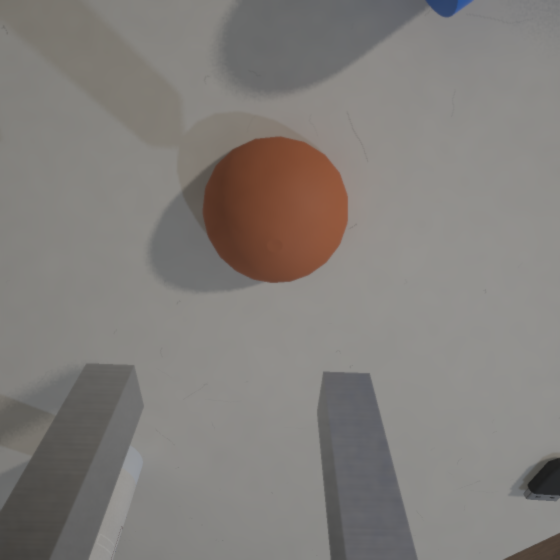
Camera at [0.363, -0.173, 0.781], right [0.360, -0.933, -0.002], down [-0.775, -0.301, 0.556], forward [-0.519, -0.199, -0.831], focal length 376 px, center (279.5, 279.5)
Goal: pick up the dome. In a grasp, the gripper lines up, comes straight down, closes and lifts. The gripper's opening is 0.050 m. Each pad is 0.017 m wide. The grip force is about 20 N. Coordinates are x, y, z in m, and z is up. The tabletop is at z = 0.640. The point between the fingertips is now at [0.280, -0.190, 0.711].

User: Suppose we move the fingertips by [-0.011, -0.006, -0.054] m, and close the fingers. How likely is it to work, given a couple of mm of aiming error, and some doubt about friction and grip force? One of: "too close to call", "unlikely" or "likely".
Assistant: unlikely
